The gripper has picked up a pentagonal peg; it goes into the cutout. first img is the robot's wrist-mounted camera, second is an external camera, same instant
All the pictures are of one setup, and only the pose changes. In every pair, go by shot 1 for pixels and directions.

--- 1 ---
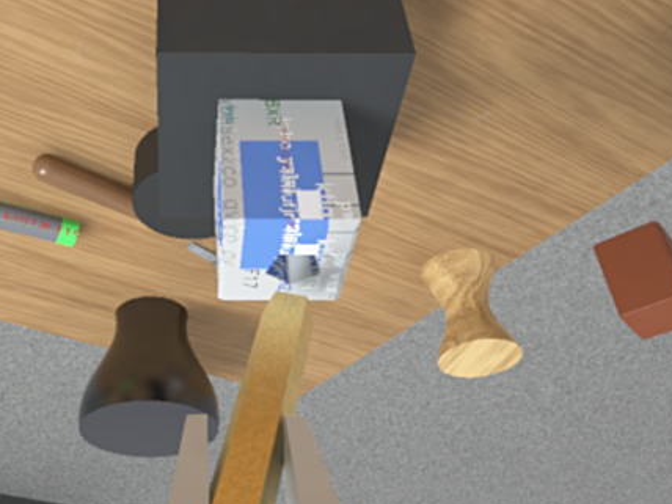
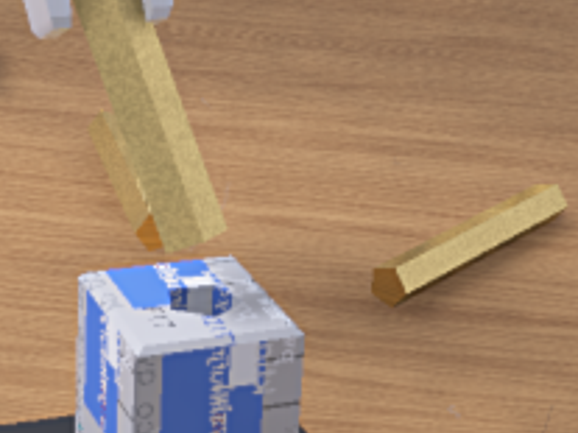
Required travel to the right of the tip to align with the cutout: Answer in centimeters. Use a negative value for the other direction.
0.23
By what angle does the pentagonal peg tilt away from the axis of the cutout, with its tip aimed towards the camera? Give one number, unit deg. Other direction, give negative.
-25.0
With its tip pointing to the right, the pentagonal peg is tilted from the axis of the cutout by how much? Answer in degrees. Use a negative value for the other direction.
11.5
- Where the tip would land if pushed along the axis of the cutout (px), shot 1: (284, 268)
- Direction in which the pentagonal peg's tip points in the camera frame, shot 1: [0.25, -0.45, 0.85]

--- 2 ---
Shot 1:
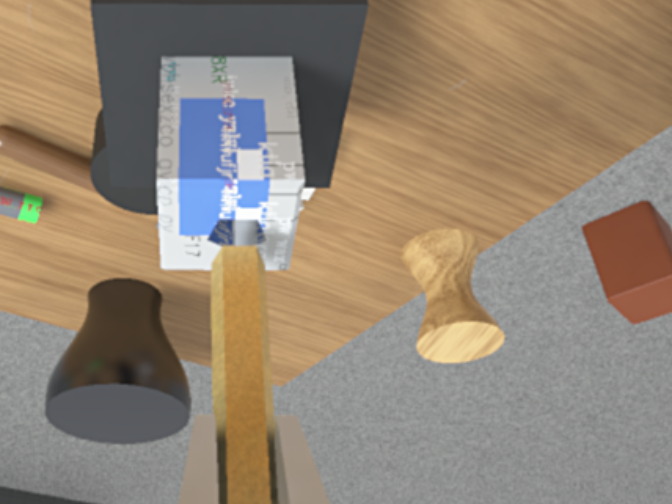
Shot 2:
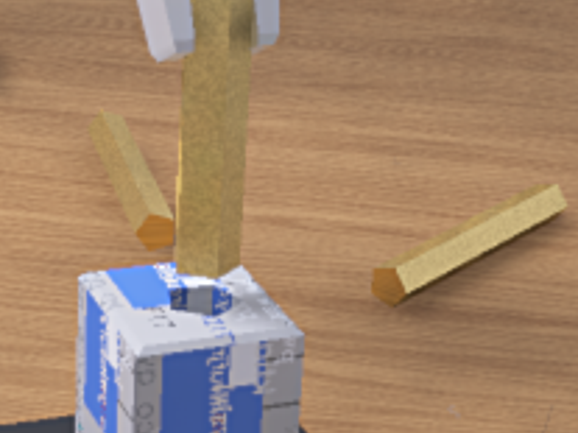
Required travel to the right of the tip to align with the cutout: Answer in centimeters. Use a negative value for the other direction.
0.00
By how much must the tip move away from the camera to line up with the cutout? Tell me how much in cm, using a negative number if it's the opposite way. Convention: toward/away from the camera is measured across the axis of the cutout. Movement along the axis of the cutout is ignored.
0.00
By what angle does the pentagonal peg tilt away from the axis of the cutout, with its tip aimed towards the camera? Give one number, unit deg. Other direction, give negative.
0.0
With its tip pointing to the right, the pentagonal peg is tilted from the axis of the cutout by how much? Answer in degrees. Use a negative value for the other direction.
0.0
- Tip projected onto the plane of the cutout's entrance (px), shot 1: (237, 234)
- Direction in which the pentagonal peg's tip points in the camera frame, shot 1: [0.01, -0.78, 0.63]

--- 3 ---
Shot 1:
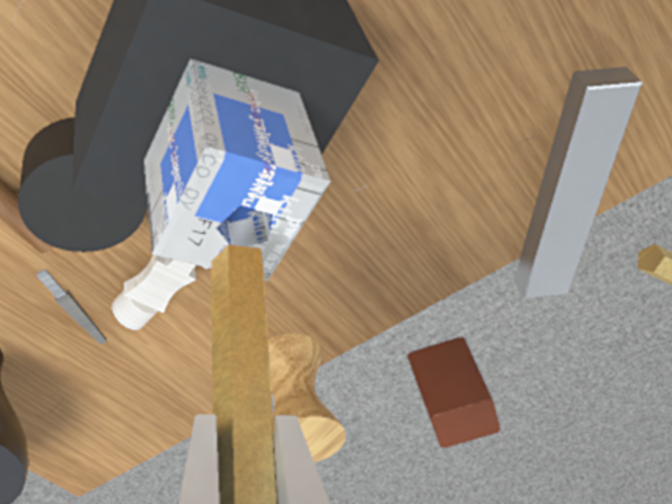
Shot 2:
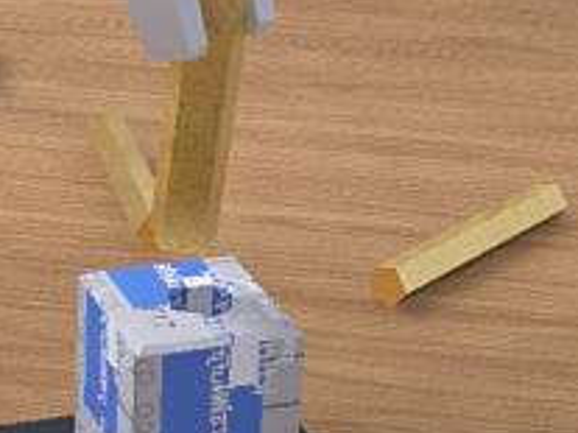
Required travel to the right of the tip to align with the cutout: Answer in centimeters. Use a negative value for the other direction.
0.31
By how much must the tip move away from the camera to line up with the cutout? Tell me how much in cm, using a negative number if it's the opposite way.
0.30
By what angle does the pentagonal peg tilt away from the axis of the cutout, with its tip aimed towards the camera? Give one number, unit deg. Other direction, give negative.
11.0
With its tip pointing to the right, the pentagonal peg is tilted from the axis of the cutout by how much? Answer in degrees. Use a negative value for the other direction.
7.6
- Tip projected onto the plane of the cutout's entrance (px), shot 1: (231, 221)
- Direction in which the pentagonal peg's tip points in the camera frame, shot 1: [0.01, -0.78, 0.63]

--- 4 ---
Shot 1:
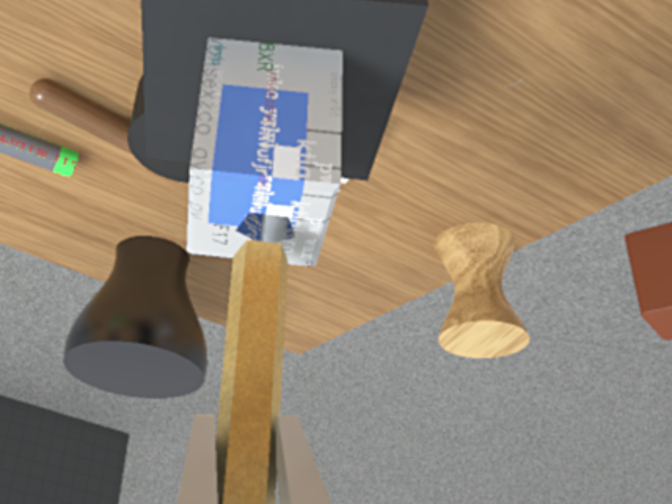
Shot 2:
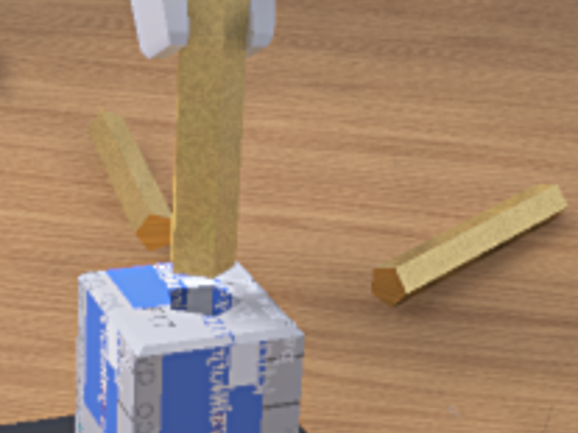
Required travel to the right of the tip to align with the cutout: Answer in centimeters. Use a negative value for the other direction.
0.06
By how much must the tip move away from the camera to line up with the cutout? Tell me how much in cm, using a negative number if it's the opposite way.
0.03
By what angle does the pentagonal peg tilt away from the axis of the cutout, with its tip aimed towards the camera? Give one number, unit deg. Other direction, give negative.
-0.3
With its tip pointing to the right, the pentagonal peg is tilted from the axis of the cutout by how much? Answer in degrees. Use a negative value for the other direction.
0.0
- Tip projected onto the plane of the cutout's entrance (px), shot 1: (263, 227)
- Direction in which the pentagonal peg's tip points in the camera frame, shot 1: [0.11, -0.82, 0.57]

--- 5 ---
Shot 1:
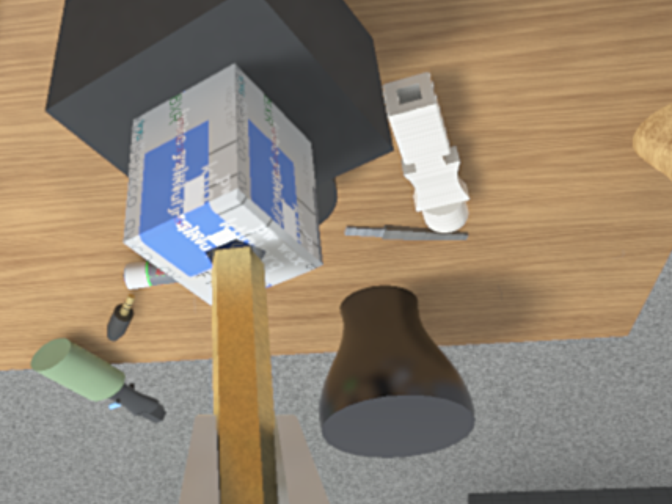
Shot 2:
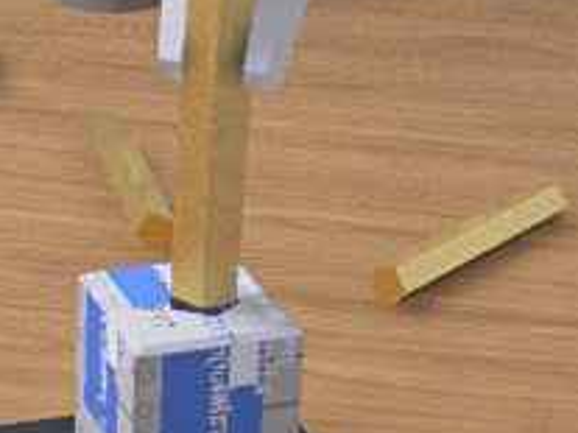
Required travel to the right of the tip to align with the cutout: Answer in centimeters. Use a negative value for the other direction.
-0.02
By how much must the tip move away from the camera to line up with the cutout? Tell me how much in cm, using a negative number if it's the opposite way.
0.00
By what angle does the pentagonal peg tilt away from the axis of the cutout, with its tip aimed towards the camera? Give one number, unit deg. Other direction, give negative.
-0.9
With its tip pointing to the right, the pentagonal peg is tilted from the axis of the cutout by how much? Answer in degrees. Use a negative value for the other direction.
-0.8
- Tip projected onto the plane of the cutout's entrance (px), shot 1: (236, 257)
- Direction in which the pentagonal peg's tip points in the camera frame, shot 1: [0.01, -0.76, 0.65]
